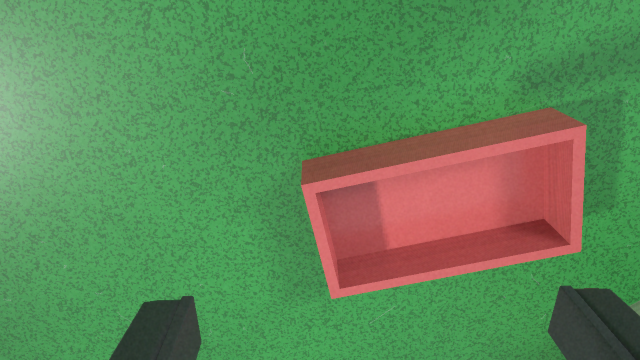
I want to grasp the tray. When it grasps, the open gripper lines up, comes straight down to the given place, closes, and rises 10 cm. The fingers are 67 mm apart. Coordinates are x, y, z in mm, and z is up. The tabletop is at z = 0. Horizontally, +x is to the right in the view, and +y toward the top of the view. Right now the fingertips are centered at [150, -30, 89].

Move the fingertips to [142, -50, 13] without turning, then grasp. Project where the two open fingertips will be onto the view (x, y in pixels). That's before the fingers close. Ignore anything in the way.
[232, 213] and [412, 209]

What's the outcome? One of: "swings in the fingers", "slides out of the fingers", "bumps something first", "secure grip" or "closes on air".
secure grip

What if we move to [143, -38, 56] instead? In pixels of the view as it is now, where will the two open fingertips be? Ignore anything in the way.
[205, 252] and [455, 245]
